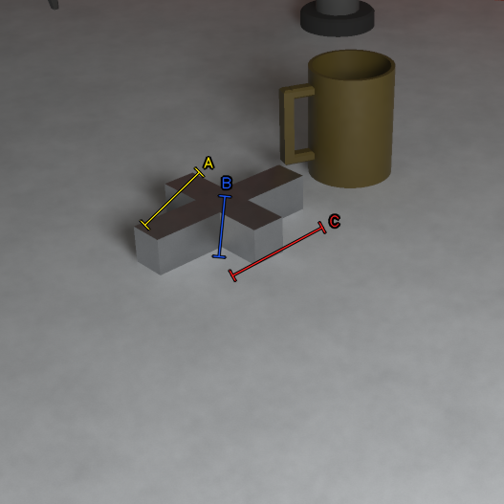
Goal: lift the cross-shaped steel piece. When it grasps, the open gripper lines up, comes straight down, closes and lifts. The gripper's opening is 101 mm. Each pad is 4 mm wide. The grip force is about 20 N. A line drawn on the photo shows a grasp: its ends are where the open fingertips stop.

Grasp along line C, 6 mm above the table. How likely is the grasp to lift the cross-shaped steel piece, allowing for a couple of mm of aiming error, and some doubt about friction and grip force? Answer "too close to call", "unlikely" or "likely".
unlikely
